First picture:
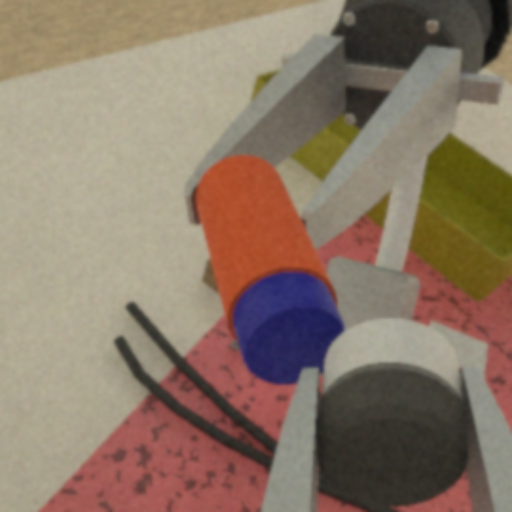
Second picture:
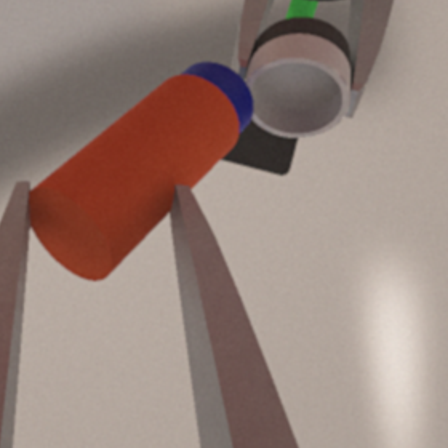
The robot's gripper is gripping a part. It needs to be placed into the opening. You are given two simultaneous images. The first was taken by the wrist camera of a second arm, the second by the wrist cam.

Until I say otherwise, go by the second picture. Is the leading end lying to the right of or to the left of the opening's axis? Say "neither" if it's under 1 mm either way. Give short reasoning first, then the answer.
Leading end at (217, 96), opening at (294, 99)
Gap along the axis ≈ 4.0 mm
Pushed straight in, it lands at (219, 88)
Its miss has a component of 75.9 px to the left
Scale that way ≈ 3.64 px/mm
Offset = 75.9 / 3.64 = 20.9 mm
=> left

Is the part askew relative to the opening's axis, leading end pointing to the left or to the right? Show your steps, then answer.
Leading end at (217, 96)
50 mm back along its center line: (114, 190)
If it were straight, that would be at (182, 216)
The difference has a component of 72.8 px to the left
At about 4.23 px/mm, that's 72.8 / 4.23 = 17.2 mm
Its tail end leans asin(17.2 / 50) = 20° that way, so its leading end points to the right
=> right
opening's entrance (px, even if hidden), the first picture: (391, 367)
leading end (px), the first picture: (295, 347)
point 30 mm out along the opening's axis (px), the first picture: (390, 283)
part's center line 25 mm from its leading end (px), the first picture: (271, 281)
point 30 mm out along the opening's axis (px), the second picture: (286, 167)
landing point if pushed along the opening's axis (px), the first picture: (293, 360)
